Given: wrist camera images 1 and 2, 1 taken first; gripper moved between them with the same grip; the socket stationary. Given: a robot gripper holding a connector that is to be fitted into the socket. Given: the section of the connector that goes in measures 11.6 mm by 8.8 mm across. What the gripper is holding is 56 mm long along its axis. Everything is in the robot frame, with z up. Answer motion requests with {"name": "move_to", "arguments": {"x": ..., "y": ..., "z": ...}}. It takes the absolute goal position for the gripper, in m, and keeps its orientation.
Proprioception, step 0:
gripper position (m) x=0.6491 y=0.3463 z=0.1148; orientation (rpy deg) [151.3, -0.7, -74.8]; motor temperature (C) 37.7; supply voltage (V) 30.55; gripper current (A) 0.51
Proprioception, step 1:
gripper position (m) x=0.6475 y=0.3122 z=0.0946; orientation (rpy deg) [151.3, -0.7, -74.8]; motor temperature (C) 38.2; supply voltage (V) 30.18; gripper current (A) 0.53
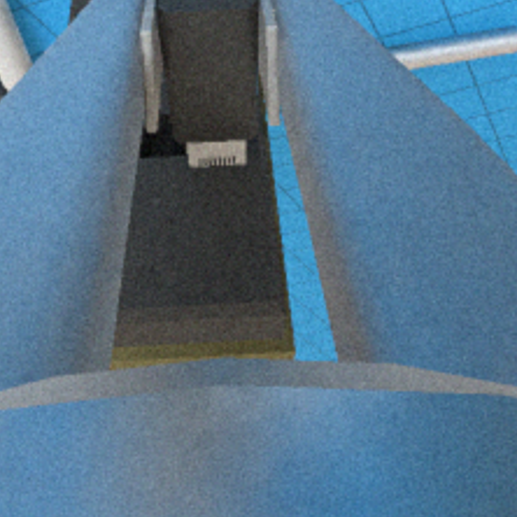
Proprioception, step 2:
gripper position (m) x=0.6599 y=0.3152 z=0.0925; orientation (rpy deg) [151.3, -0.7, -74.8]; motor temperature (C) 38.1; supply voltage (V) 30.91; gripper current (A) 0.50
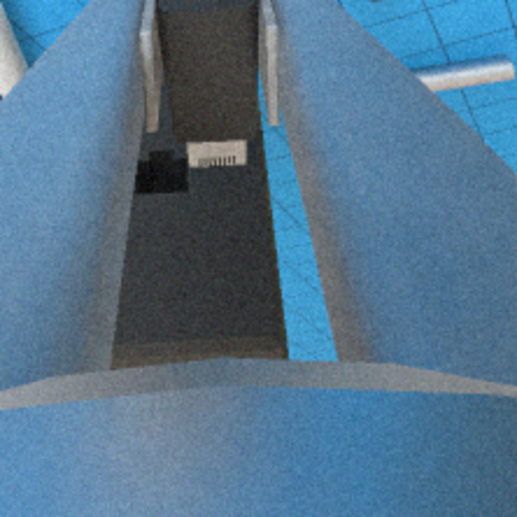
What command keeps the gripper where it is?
{"name": "move_to", "arguments": {"x": 0.6599, "y": 0.3152, "z": 0.0925}}
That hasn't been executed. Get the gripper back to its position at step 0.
{"name": "move_to", "arguments": {"x": 0.6491, "y": 0.3463, "z": 0.1148}}
